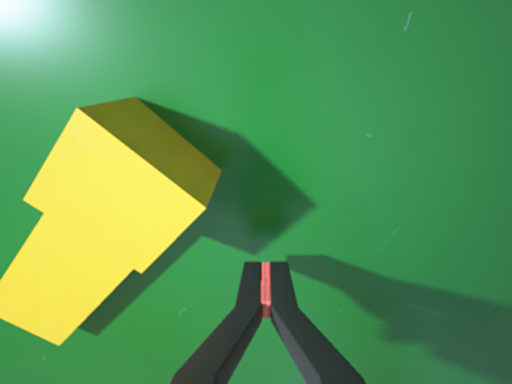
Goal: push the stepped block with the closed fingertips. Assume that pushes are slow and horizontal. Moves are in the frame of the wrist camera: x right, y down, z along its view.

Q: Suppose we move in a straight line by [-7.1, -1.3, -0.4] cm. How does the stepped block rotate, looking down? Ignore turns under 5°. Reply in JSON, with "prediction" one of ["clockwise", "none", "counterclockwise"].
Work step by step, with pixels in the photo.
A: The push goes from [265, 269] to [124, 245].
In the photo, it goes mostly left.
The center of mass is at [98, 233]. Projected to the push's height, it's at [92, 240].
The push's line passes through the center of mass.
Pushing left, through the center of mass, slides it with almost no turn.
Answer: {"prediction": "none"}
